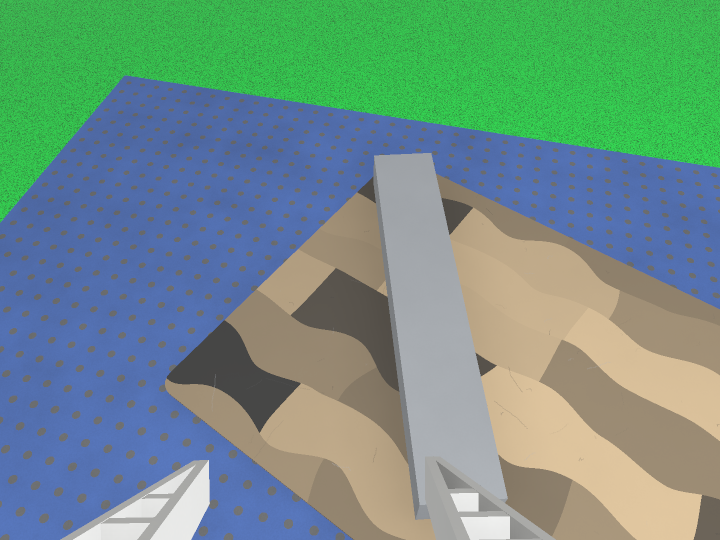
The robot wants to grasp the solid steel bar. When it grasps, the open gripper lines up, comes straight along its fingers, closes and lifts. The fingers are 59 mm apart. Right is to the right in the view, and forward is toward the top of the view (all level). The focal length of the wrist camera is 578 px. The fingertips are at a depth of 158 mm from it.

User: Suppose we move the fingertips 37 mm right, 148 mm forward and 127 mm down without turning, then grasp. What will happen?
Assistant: A finger hits the solid steel bar on the way in.

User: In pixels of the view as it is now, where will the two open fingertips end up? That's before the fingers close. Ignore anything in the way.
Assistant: [352, 300] and [450, 299]

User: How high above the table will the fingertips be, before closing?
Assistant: 19 mm
